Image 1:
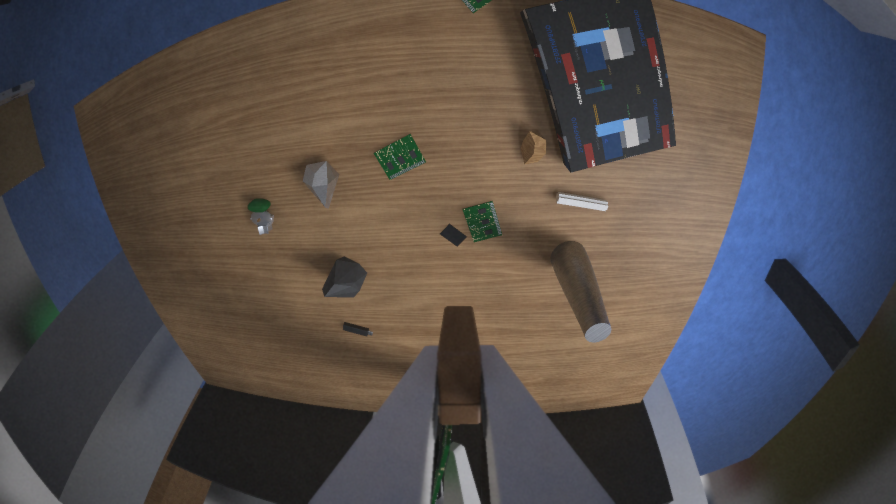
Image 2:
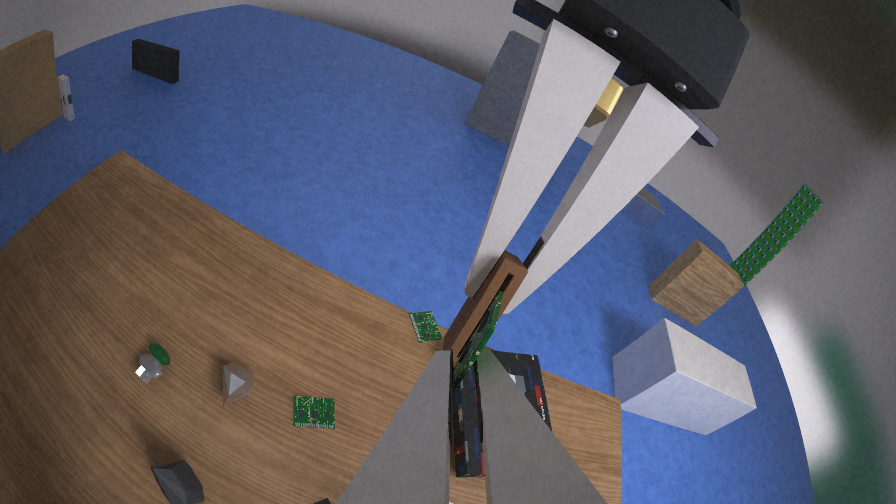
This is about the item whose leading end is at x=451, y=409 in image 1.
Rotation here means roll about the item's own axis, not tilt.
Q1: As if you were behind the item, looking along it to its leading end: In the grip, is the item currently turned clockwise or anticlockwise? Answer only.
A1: Clockwise
